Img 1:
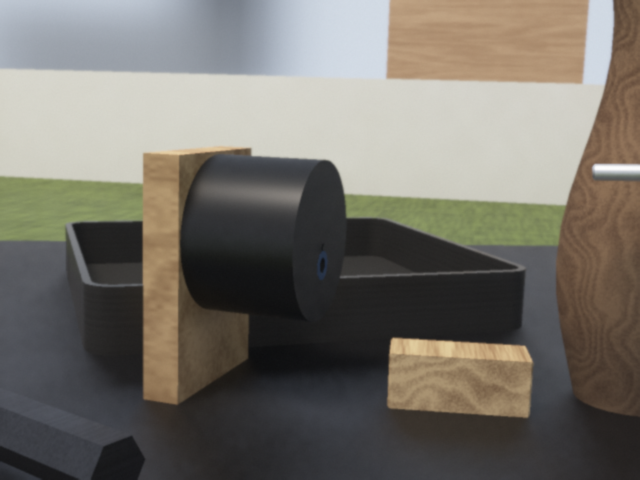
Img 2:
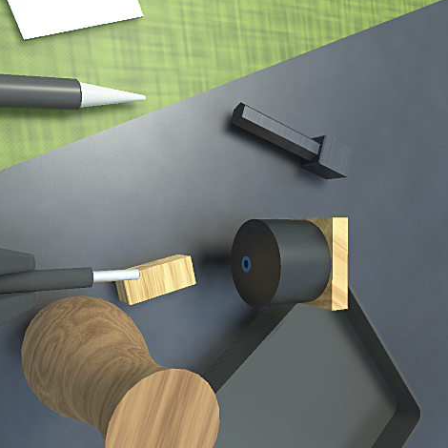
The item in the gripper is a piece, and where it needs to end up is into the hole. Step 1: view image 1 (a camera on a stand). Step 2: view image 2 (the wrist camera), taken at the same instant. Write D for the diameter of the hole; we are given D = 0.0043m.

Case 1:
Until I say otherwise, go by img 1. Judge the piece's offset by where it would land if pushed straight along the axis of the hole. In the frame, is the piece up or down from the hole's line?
It's up from the line in the frame.
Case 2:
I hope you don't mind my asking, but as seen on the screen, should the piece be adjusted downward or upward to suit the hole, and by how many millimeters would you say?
Downward, 28 mm
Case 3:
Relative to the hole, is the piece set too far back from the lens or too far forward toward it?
Too far forward toward the lens, 5 mm.
